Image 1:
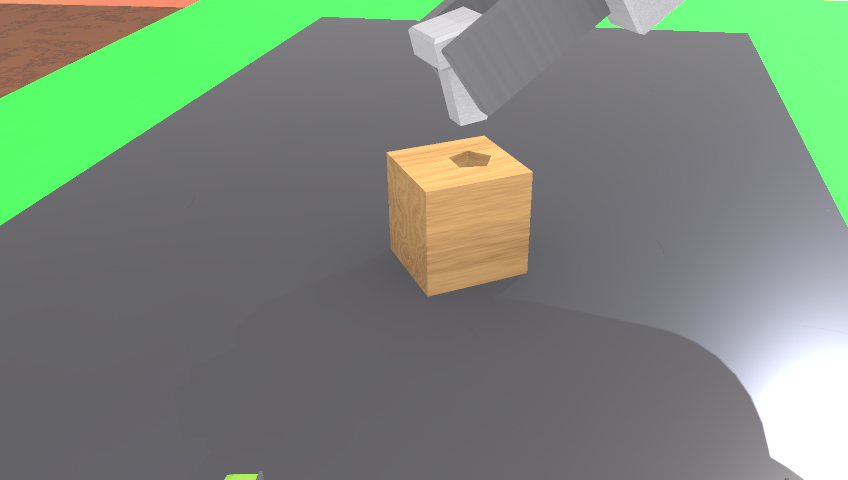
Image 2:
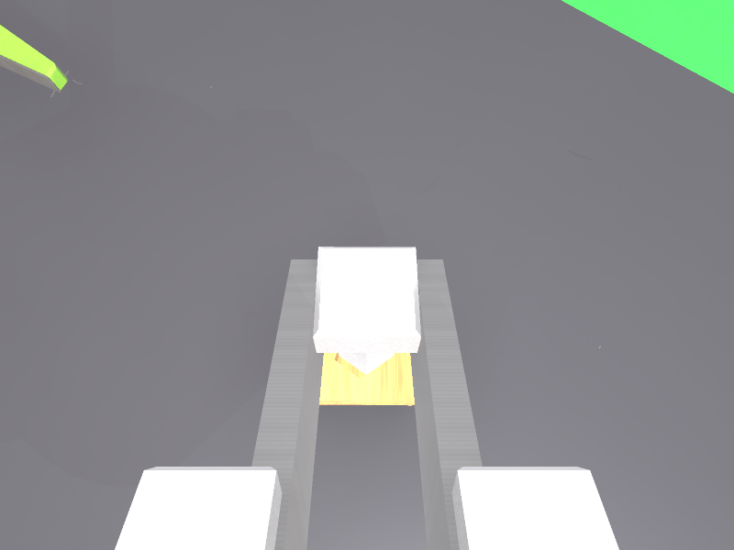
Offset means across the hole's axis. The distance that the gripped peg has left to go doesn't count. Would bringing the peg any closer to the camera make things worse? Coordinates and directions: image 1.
No
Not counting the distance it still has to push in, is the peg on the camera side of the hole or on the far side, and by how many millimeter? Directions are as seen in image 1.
On the far side, 1.8 mm.
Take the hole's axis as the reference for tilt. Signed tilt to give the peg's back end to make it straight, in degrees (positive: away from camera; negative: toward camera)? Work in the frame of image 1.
+6°
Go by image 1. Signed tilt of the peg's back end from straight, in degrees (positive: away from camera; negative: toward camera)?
-6°
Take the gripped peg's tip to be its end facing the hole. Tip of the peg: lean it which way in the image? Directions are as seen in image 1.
Left
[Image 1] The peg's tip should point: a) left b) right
a
